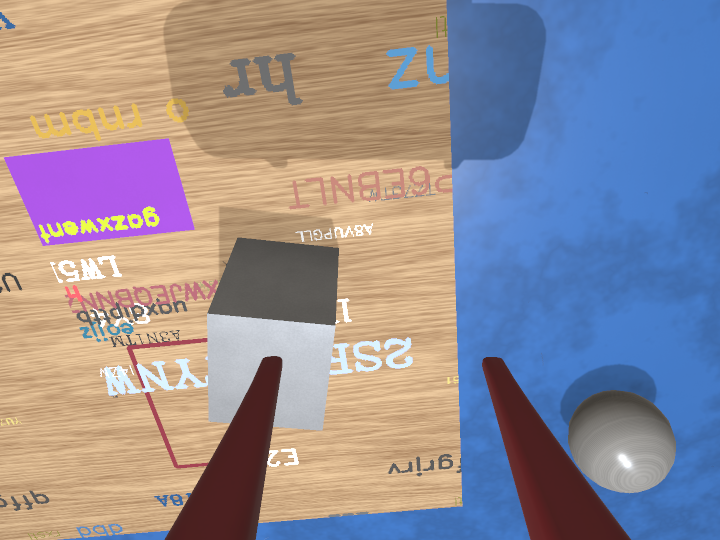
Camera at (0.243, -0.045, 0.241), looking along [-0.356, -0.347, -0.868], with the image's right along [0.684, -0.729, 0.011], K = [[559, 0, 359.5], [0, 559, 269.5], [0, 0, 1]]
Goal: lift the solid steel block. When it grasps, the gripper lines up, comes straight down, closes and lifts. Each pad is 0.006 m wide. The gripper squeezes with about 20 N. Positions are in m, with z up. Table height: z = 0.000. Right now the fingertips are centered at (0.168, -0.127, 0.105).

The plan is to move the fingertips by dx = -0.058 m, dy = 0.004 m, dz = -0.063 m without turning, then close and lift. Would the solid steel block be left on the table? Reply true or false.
false

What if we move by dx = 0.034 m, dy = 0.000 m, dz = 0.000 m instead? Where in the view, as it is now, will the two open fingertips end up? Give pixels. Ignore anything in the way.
(358, 292) and (573, 293)

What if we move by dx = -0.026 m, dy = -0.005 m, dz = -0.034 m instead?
(257, 352) and (420, 352)

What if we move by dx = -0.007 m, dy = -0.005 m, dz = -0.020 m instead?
(288, 345) and (466, 345)

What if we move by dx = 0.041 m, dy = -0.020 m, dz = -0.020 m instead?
(416, 284) and (605, 285)

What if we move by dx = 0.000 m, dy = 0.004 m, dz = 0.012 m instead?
(267, 380) and (481, 381)

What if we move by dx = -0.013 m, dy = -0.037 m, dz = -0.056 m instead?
(345, 341) and (490, 342)

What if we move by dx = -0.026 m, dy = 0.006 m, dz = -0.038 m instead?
(236, 329) and (399, 329)

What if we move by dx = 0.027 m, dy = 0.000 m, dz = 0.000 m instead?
(340, 309) and (551, 310)
